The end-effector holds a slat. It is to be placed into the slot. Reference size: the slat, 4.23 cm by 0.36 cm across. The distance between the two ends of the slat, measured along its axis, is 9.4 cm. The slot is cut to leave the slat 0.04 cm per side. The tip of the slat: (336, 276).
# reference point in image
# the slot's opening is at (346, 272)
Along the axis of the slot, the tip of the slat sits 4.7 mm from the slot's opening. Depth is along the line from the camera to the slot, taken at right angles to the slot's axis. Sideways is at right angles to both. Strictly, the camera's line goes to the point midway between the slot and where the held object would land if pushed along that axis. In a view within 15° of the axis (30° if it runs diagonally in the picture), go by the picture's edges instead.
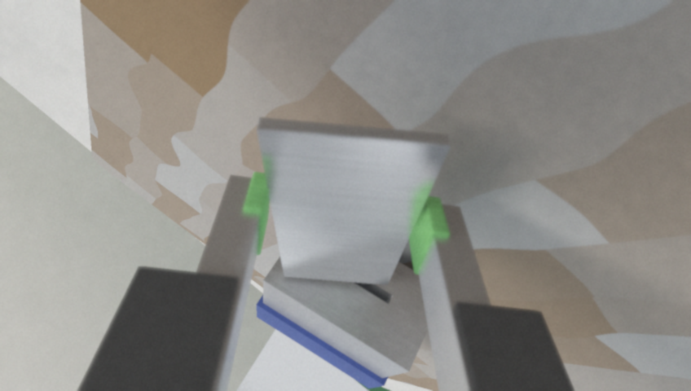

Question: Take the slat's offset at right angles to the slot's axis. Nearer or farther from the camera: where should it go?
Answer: farther
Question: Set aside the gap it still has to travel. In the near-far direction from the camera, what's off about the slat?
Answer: It's too near the camera.
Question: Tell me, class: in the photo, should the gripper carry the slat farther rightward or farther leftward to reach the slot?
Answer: It should carry it farther rightward.
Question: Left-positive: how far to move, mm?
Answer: -3 mm
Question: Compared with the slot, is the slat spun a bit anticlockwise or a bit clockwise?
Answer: anticlockwise
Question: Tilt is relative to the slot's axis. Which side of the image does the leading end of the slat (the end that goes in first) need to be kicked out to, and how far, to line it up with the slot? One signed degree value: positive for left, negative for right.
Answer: 8°
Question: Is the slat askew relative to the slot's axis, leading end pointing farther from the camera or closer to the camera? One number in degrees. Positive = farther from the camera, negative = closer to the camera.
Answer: 0
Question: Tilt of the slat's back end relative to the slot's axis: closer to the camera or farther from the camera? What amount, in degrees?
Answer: 0°
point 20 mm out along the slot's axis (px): (356, 258)
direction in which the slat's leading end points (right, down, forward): [-0.06, 0.51, 0.86]
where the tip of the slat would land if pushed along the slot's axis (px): (334, 279)
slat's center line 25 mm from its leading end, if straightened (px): (347, 257)
